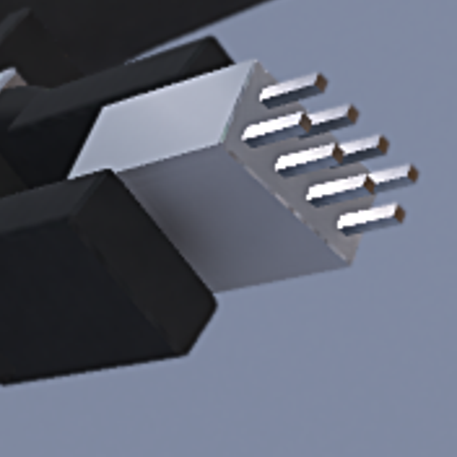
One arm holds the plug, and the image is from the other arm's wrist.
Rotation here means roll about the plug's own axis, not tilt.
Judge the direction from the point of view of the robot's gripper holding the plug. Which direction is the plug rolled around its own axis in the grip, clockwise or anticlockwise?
clockwise
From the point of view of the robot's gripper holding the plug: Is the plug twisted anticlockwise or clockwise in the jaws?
clockwise
